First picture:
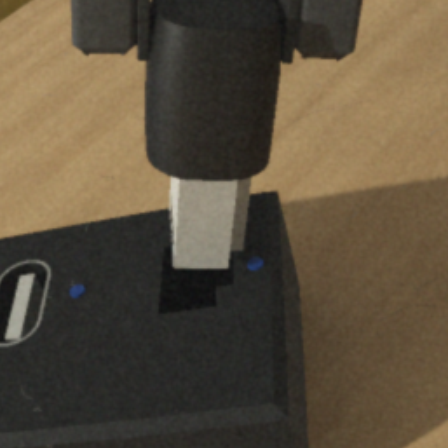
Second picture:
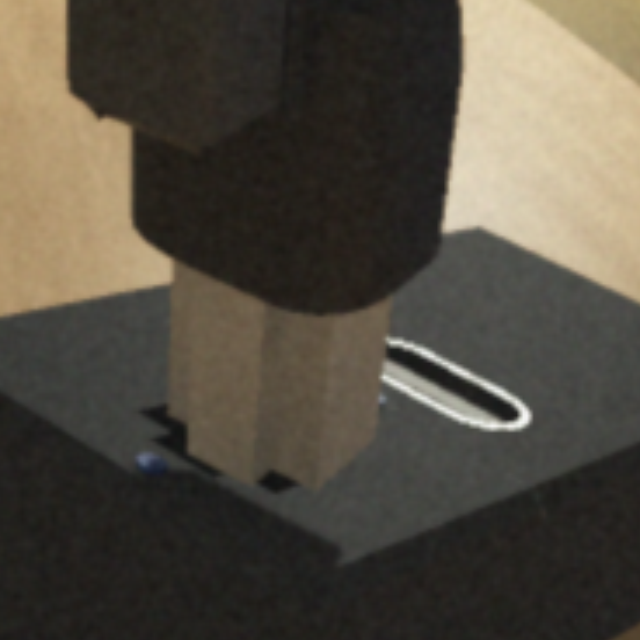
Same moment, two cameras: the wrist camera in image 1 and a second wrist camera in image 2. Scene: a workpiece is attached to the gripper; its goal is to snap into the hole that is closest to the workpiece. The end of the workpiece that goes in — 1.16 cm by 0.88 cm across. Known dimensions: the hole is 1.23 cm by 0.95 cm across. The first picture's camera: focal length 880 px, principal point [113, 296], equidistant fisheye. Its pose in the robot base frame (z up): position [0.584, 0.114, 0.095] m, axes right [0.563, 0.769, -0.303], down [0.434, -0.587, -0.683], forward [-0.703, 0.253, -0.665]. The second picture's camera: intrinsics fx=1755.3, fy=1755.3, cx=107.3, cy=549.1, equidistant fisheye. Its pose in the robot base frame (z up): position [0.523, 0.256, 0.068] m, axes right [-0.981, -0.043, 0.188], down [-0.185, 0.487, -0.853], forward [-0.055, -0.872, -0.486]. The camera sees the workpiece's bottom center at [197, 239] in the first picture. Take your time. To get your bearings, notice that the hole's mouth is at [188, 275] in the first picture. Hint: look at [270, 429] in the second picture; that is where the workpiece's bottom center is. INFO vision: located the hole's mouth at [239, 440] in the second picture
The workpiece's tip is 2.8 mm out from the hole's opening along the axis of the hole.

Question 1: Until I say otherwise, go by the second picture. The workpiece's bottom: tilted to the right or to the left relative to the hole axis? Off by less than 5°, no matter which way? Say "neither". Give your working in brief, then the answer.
Bottom at [270, 429]
20 mm back along its center line: [290, 160]
If it were straight, that would be at [345, 133]
The difference has a component of 46.6 px to the left
At about 17.16 px/mm, that's 46.6 / 17.16 = 2.7 mm
Its top leans asin(2.7 / 20) = 8° that way, so its bottom points to the right
Answer: right
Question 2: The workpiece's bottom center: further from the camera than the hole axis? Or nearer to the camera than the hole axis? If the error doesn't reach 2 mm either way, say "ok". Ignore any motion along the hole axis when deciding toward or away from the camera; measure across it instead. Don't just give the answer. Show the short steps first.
The second picture: bottom at [270, 429], hole at [239, 440]
The first picture: bottom at [197, 239], hole at [188, 275]
Let g be the gap along the axis, d the offset away from the second picture's camera, and s the offset to the right in the second picture
s ≈ 1.8 mm
In the second picture it looks 1.2 mm out along the axis: 0.91 g + 0.42 d = 1.2
In the first picture it looks 2.6 mm across the axis (right is positive): -0.95 d - 0.32 s = 2.6
Solving: g = 2.9 mm, d = -3.3 mm
Answer: nearer
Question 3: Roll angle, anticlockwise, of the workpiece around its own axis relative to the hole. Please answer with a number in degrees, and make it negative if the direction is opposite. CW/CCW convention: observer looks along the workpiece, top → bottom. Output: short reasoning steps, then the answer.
Across its bottom, its midline runs from [199, 392] to [345, 467]
Matched to the hole, that would run from [205, 388] to [339, 472]
So it's rolled about 6° anticlockwise
Answer: 6
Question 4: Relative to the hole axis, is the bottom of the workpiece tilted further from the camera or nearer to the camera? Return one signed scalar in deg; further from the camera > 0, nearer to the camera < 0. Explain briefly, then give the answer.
If it were straight, the workpiece would be seen about 66° from end-on
It's seen about 50° from end-on
Its top leans 66 - 50 = 16° nearer to the camera, so its bottom points further from the camera
Answer: 16
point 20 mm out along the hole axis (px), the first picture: [144, 150]
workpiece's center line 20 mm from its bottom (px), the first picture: [207, 103]
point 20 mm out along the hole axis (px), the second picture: [309, 157]
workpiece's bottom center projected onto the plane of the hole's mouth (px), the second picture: [260, 468]
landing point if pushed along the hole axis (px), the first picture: [202, 255]
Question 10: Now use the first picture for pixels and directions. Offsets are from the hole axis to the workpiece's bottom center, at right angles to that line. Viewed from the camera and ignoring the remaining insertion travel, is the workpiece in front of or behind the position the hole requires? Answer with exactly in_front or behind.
behind
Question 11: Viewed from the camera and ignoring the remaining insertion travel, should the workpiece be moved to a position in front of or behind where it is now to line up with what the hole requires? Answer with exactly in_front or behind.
in_front
